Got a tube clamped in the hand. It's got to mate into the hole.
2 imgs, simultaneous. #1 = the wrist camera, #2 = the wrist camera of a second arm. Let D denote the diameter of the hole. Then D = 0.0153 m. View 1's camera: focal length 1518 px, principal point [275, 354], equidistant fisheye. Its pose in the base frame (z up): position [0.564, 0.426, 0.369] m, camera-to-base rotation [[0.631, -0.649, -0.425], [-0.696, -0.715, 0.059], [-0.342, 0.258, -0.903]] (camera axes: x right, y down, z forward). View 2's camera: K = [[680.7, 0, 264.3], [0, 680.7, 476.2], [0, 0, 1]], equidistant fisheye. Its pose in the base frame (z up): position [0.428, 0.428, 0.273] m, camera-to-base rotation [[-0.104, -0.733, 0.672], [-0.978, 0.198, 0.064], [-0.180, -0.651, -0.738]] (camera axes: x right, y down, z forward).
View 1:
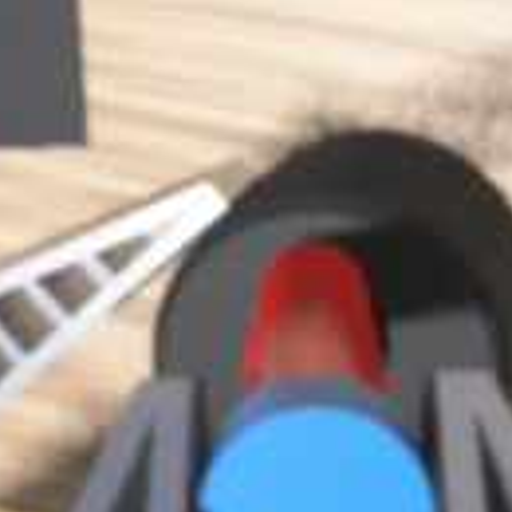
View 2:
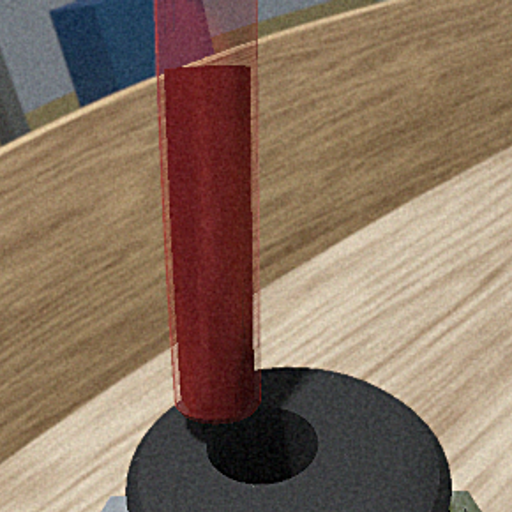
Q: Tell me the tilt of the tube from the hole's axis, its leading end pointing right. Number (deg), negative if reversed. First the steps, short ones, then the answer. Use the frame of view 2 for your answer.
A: Leading end at [218, 406]
50 mm back along its center line: [206, 25]
If it were straight, that would be at [177, 29]
The difference has a component of 26.6 px right
At about 9.37 px/mm, that's 26.6 / 9.37 = 2.8 mm
Its tail end leans asin(2.8 / 50) = 3° that way, so its leading end points left
=> -3
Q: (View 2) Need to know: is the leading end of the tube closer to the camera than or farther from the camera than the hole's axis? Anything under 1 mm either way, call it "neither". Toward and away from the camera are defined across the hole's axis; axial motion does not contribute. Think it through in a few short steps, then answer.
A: View 2: leading end at [218, 406], hole at [262, 443]
View 1: leading end at [312, 291], hole at [326, 342]
Let g be the gap along the axis, d the offset away from view 2's camera, and s the offset to the right in view 2
s ≈ -5.6 mm
In view 2 it looks 5.5 mm out along the axis: 0.72 g + 0.69 d + 0.03 s = 5.5
In view 1 it looks -4.1 mm out along the axis: 0.39 g - 0.89 d + 0.22 s = -4.1
Solving: g = 3.4 mm, d = 4.7 mm
=> Farther
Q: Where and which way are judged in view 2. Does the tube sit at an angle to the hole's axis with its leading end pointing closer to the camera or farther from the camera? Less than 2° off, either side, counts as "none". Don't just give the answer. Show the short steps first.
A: If it were straight, the tube would be seen about 50° from end-on
It's seen about 64° from end-on
Its tail end leans 64 - 50 = 14° farther from the camera, so its leading end points closer to the camera
=> Closer
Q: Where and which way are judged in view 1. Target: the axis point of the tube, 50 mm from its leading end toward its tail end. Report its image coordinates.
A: [314, 398]
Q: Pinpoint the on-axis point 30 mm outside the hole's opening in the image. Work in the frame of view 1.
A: [265, 445]
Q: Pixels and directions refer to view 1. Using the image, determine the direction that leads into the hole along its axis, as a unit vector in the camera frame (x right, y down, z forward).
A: [0.23, -0.35, 0.91]
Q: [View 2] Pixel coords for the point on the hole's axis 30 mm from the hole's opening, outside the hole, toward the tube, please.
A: [249, 244]
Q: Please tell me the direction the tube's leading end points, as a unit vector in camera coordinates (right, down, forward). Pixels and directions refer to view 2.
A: [0.01, 0.85, 0.53]
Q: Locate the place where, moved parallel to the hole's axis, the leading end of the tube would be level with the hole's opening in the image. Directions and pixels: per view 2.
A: [220, 424]
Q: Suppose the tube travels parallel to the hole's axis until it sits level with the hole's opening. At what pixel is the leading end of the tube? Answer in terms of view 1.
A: [318, 282]
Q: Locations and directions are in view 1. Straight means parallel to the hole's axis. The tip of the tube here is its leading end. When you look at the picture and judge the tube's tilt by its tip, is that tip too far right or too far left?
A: The tip is too far left.
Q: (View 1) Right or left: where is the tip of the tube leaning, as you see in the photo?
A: left
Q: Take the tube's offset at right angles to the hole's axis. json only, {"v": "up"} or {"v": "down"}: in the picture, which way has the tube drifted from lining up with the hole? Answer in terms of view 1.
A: {"v": "up"}
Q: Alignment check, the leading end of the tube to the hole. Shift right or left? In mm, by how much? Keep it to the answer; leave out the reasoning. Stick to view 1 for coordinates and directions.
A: Right, 1.0 mm
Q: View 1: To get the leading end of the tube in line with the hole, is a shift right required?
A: Yes
